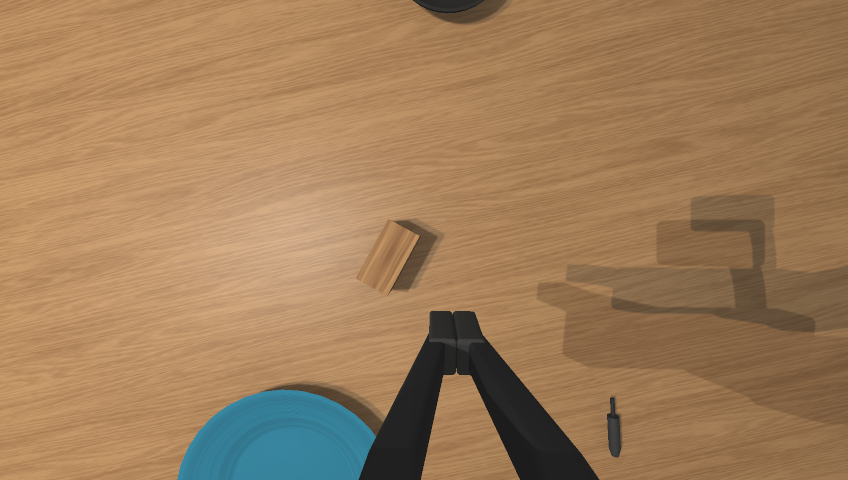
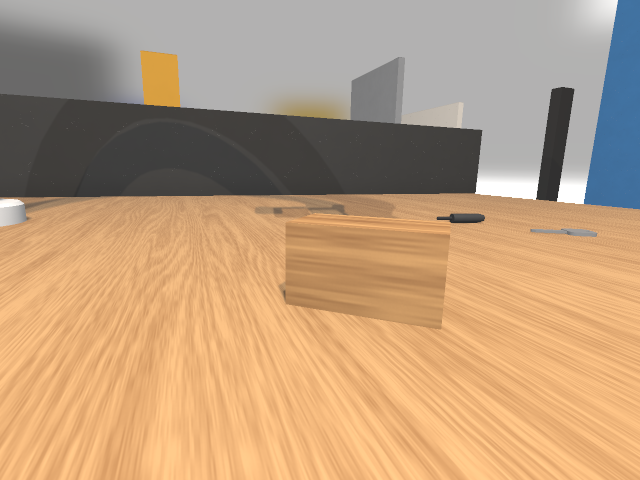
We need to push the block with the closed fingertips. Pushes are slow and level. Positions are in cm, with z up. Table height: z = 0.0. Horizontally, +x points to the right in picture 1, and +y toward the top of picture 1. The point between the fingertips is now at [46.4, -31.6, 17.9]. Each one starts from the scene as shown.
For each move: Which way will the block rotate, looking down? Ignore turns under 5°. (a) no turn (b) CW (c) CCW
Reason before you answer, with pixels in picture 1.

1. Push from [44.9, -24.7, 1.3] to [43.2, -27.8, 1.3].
Center of mass: [390, 256]
Path: [426, 211] to [409, 242]
Looking along the push, its line passes 1.0 cm left of the center of mass.
Pushing on the left turns it clockwise.
Answer: b

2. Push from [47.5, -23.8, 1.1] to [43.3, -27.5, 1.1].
Center of mass: [390, 256]
Path: [452, 202] to [410, 239]
The line of the push goes through the center of mass.
That leaves almost no lever to turn it.
Answer: a
